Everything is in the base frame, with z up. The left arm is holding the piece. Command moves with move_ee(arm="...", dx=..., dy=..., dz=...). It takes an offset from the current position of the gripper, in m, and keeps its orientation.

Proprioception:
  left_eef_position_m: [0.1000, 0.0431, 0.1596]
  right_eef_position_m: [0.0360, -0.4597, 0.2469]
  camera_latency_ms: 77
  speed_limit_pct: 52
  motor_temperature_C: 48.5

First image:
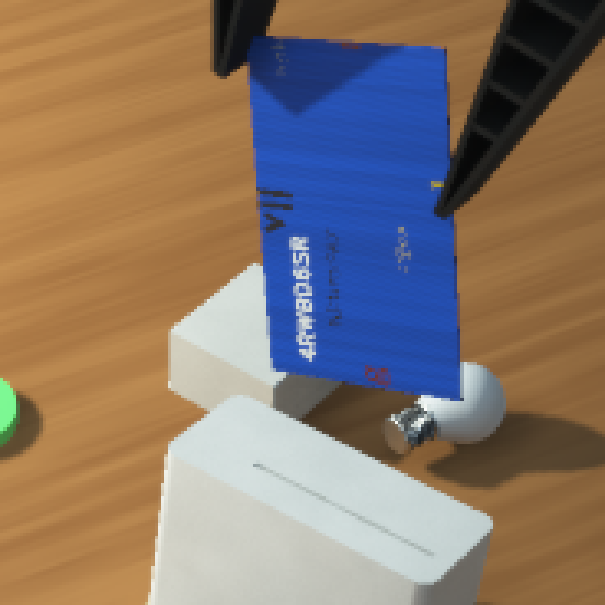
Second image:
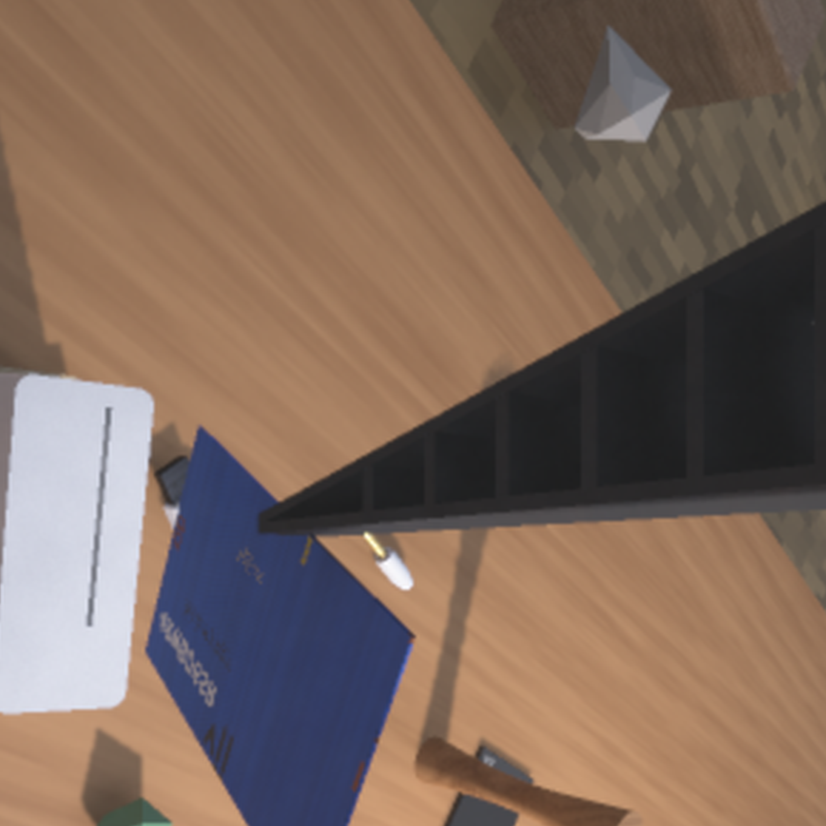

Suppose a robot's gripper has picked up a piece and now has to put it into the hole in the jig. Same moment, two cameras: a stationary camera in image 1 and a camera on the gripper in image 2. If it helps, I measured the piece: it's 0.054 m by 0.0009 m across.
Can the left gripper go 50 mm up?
move_ee(arm="left", dx=0.0000, dy=0.0000, dz=0.0500)
